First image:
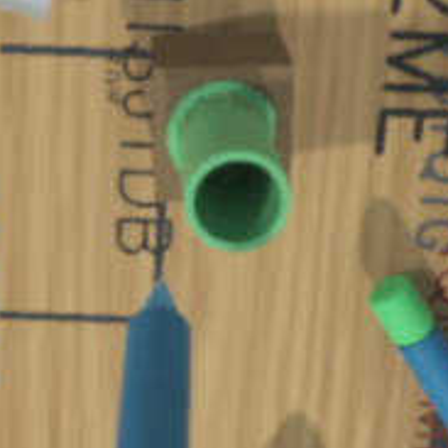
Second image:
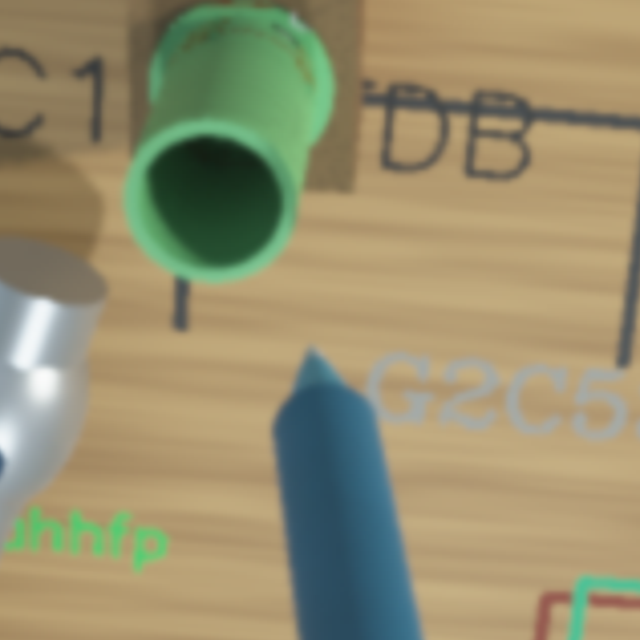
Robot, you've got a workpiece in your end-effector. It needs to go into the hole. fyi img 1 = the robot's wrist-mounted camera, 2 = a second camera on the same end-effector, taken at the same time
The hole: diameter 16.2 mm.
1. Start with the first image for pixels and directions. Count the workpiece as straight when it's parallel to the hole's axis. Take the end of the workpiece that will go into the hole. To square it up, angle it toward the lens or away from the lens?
Away from the lens

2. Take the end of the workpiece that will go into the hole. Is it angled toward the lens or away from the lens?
Toward the lens
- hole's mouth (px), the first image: (237, 202)
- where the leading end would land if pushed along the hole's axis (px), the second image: (315, 322)
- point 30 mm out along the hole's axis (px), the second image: (181, 311)
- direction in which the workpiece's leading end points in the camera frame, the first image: [0.05, -0.51, 0.86]
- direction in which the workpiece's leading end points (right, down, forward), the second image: [-0.14, -0.43, 0.89]

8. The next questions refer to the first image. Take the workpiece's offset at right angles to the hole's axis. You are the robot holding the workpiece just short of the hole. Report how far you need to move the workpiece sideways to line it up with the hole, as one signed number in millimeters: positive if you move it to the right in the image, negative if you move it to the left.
+15.3 mm

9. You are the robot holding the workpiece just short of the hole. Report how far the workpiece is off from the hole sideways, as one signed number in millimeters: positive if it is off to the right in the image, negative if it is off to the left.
-15.3 mm
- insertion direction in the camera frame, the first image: [0.00, -0.39, 0.92]
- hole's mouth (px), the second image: (210, 202)
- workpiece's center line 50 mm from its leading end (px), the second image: (354, 601)
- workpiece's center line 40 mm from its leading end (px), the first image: (154, 409)
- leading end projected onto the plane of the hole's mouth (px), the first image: (160, 264)

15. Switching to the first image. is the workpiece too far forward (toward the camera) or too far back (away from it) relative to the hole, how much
too far back, 10.0 mm

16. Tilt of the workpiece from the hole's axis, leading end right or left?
right

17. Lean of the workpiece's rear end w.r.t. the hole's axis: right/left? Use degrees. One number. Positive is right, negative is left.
-4
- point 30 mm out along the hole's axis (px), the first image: (250, 264)
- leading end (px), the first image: (161, 279)
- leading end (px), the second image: (311, 349)
